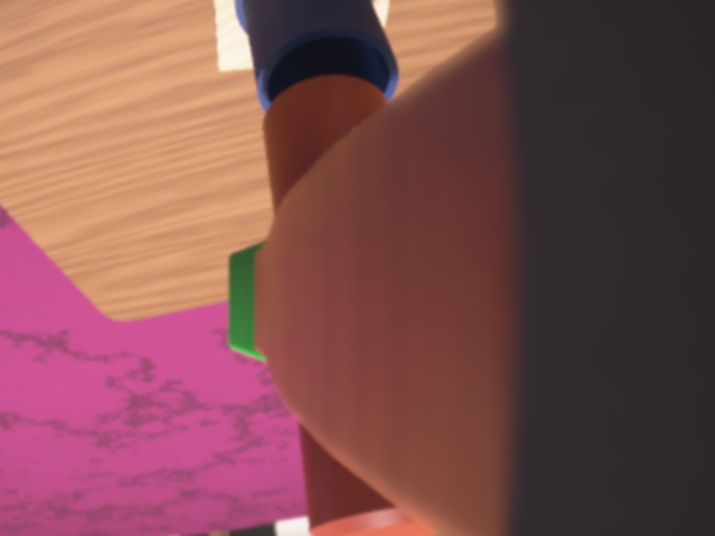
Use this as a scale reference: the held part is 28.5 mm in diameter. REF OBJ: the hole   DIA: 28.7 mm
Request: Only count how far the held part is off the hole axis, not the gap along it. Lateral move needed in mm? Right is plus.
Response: 2.6 mm

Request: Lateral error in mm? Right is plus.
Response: -2.6 mm

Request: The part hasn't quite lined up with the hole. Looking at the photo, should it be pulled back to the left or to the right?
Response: It should be pulled back to the right.
